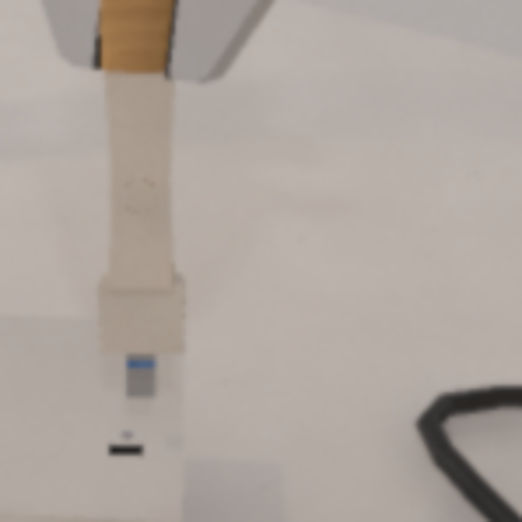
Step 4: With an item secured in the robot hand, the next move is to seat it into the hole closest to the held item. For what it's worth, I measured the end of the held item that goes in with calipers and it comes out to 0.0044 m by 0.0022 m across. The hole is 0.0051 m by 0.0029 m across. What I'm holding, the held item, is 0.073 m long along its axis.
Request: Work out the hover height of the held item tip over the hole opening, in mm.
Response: 9.7
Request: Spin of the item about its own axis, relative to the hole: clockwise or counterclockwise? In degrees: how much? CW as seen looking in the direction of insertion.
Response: Hard to tell from this view: probably between 13 deg clockwise and 42 deg counterclockwise. A closer look or another angle would help.
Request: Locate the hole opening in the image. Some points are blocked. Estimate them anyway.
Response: x=125, y=450
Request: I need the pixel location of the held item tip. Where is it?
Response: x=141, y=394
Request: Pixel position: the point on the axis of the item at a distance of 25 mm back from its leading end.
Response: x=141, y=237
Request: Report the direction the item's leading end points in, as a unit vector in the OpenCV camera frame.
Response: [0.02, 0.89, 0.46]
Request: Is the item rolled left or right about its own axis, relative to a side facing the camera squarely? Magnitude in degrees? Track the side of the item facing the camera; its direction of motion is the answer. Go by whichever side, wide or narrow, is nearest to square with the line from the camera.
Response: Can't tell exactly from this view: somewhere between 39 deg left and 16 deg right. I'd look again from closer, or from another side.
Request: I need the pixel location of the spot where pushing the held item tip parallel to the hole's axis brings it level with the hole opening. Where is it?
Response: x=139, y=449
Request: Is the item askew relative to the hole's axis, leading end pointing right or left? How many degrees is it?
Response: 2 deg right
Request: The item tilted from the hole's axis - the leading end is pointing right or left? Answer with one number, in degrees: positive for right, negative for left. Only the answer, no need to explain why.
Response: 2
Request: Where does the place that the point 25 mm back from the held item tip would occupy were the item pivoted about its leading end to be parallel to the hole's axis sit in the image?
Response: x=147, y=237
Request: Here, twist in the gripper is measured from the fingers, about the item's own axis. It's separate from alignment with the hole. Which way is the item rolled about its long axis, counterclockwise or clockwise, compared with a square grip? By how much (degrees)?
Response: Can't tell exactly from this view: probably between 8 deg clockwise and 47 deg counterclockwise. A closer look or another angle would help.
